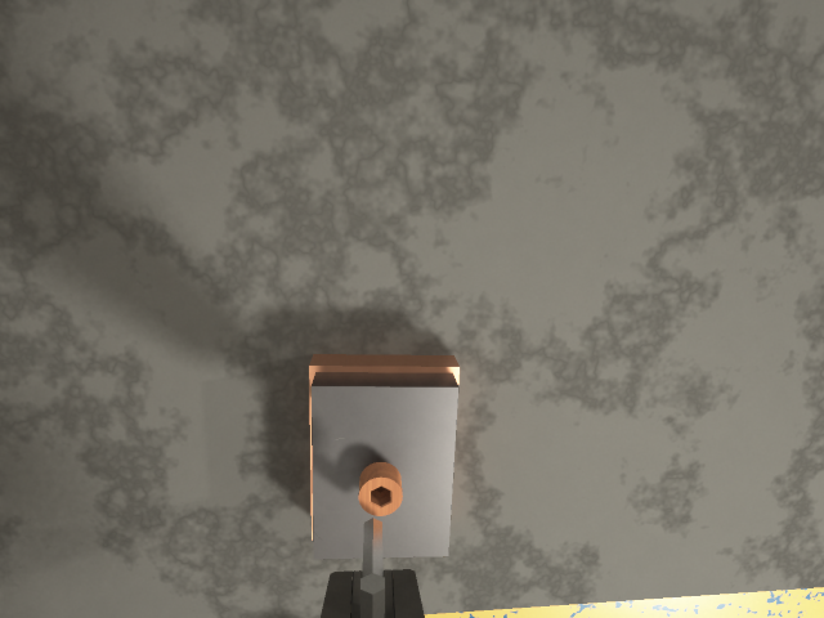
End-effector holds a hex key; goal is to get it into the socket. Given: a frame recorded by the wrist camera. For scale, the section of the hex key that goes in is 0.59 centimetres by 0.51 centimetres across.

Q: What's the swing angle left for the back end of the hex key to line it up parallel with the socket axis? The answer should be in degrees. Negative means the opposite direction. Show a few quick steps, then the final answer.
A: Leading end at [373, 526]
20 mm back along its center line: [372, 579]
If it were straight, that would be at [372, 579]
The difference has a component of 0.0 px left
At about 4.1 px/mm, that's 0.0 / 4.1 = 0.0 mm
Its back end leans asin(0.0 / 20) = 0° that way
Final answer: 0
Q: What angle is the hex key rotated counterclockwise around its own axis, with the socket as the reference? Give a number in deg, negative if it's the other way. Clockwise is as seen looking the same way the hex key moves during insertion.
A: 1
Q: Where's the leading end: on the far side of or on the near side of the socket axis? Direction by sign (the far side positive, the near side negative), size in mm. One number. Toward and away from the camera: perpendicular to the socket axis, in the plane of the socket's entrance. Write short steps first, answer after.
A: Leading end at [373, 526], socket at [380, 496]
Gap along the axis ≈ 1.6 mm
Pushed straight in, it lands at [373, 522]
Its miss has a component of 25.2 px to the far side
Scale that way ≈ 3.08 px/mm
Offset = 25.2 / 3.08 = 8.2 mm
Final answer: 8.2
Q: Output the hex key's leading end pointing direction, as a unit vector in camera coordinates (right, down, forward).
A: [-0.07, -0.24, 0.97]
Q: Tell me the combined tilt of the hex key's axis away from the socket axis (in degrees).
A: 0
